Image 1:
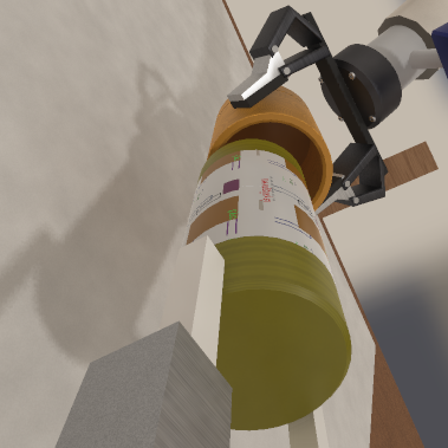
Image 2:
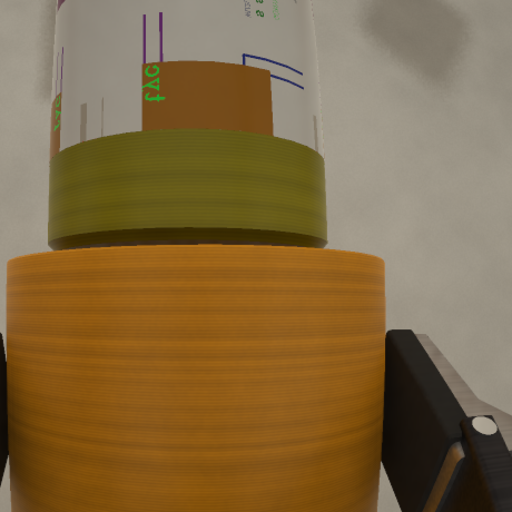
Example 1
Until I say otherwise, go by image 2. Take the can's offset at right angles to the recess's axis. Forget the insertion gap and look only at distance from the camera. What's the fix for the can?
Move it toward the camera.

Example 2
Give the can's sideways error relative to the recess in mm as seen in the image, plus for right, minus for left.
-1.7 mm

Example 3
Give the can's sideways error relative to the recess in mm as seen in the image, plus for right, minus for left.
-1.7 mm

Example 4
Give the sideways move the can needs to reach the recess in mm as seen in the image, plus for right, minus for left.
+1.7 mm
